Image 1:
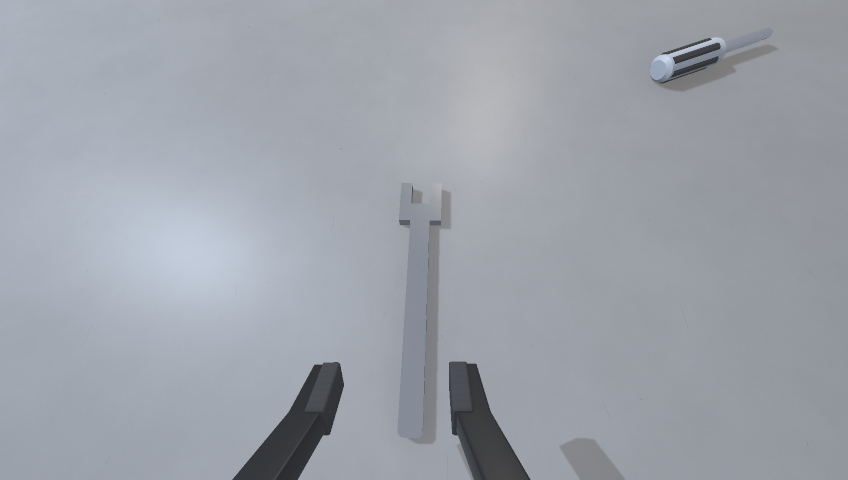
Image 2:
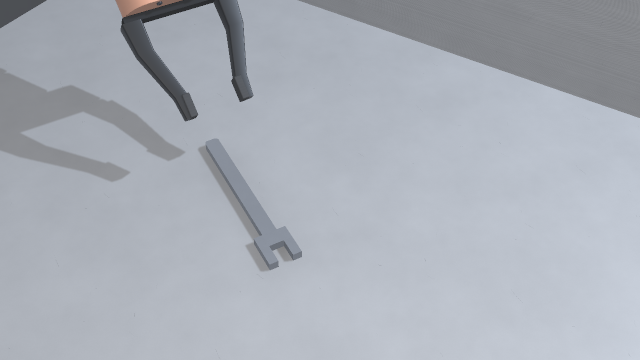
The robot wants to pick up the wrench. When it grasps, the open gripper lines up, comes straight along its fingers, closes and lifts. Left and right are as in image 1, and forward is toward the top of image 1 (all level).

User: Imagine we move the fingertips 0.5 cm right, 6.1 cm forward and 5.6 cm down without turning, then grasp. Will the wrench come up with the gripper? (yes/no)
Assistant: yes

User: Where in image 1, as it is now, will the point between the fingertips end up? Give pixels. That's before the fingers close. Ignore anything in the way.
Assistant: [417, 270]
